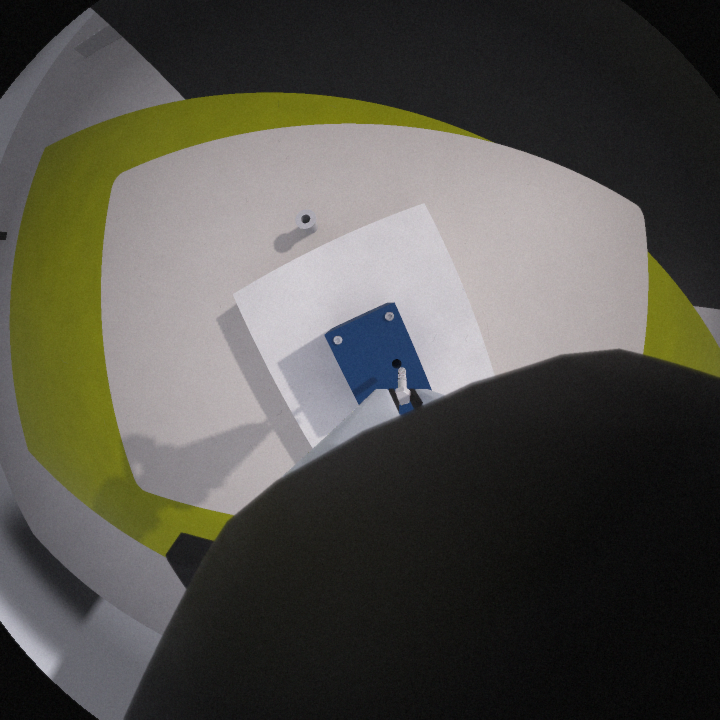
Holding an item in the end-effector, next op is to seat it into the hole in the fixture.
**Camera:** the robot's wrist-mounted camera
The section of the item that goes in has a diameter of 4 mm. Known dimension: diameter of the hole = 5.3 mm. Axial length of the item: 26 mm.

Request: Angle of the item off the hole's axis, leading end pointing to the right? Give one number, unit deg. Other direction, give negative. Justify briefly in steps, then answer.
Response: Leading end at [401, 370]
20 mm back along its center line: [402, 391]
If it were straight, that would be at [408, 382]
The difference has a component of 5.8 px to the left
At about 2.34 px/mm, that's 5.8 / 2.34 = 2.5 mm
Its tail end leans asin(2.5 / 20) = 7° that way, so its leading end points to the right
Final answer: 7
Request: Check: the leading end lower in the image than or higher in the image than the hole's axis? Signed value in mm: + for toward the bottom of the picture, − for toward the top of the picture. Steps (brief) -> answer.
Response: Leading end at [401, 370], hole at [396, 363]
Gap along the axis ≈ 12.7 mm
Pushed straight in, it lands at [398, 365]
Its miss has a component of 1.2 px toward the bottom of the picture
Scale that way ≈ 1.84 px/mm
Offset = 1.2 / 1.84 = 0.7 mm
Final answer: 0.7
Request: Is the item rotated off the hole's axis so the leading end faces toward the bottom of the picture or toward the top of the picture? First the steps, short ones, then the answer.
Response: Leading end at [401, 370]
20 mm back along its center line: [402, 391]
If it were straight, that would be at [408, 382]
The difference has a component of 9.1 px toward the bottom of the picture
At about 2.27 px/mm, that's 9.1 / 2.27 = 4.0 mm
Its tail end leans asin(4.0 / 20) = 12° that way, so its leading end points toward the top of the picture
Final answer: up
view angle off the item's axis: 25°
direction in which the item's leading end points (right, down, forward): [0.12, -0.39, 0.91]
